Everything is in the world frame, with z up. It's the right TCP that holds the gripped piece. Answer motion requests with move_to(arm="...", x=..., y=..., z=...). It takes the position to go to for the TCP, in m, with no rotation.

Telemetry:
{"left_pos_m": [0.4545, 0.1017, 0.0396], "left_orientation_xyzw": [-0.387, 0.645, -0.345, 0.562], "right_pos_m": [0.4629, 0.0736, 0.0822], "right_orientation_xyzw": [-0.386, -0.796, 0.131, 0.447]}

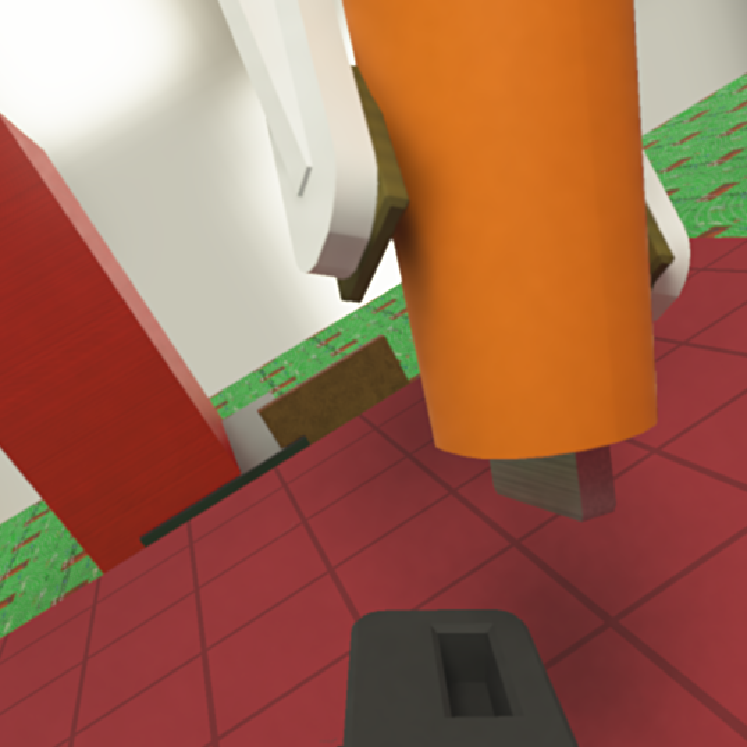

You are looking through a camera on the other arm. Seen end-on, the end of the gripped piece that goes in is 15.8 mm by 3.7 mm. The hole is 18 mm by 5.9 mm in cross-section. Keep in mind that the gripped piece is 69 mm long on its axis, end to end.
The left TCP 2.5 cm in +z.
move_to(arm="left", x=0.4545, y=0.1017, z=0.0646)
